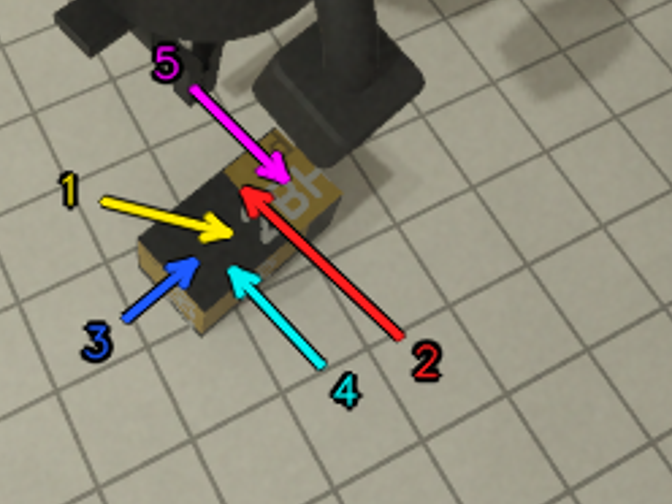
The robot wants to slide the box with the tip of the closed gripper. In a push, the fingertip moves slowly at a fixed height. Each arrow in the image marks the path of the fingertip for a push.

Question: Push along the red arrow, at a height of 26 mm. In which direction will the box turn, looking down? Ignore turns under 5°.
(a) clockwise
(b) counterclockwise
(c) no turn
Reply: b
